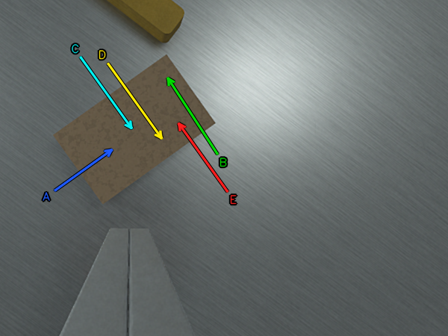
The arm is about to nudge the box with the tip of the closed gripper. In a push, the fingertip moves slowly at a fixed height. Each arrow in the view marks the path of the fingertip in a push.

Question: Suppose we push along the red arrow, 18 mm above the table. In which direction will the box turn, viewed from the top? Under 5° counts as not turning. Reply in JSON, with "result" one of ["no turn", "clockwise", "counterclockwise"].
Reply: {"result": "counterclockwise"}
